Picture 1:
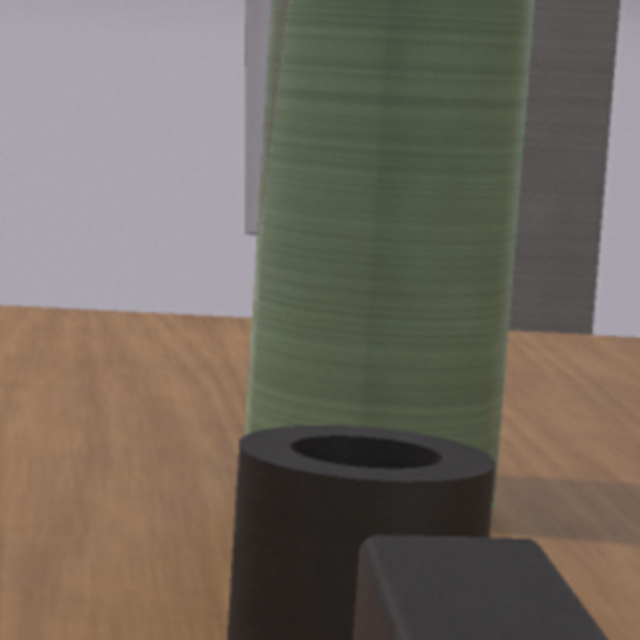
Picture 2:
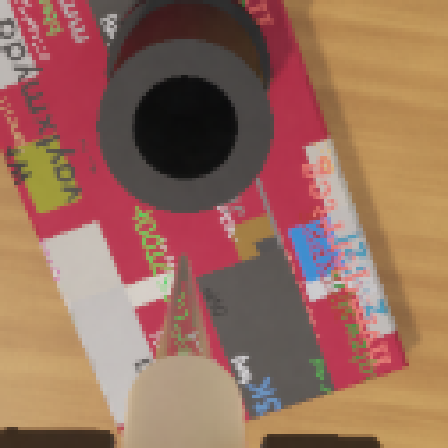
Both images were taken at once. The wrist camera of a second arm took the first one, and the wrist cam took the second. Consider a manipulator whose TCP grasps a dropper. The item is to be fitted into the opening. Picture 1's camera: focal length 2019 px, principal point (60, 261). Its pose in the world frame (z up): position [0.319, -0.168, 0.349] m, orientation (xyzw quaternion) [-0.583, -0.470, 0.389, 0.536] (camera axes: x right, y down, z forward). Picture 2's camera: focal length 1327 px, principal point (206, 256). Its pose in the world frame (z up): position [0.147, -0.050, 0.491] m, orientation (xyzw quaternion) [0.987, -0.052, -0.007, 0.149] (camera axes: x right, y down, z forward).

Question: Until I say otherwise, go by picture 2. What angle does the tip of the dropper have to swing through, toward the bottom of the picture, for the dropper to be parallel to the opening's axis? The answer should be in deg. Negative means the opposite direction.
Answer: 0.0
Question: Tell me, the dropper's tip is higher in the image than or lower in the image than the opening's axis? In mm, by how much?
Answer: Lower, 12.8 mm
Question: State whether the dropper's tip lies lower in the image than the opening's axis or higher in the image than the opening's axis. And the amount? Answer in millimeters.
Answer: Lower, 12.8 mm
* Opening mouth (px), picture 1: (366, 451)
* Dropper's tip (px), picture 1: (251, 233)
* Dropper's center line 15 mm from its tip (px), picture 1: (262, 77)
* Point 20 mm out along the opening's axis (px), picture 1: (380, 249)
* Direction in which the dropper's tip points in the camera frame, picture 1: [-0.05, 0.99, 0.14]
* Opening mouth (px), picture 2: (185, 127)
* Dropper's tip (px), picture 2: (183, 260)
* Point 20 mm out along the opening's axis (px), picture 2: (183, 160)
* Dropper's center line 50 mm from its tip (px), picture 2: (184, 421)
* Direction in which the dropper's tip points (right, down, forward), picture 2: [-0.02, -0.29, 0.96]
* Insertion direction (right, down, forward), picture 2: [0.00, -0.29, 0.96]
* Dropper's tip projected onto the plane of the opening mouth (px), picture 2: (185, 216)
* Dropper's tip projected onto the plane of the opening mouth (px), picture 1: (238, 449)
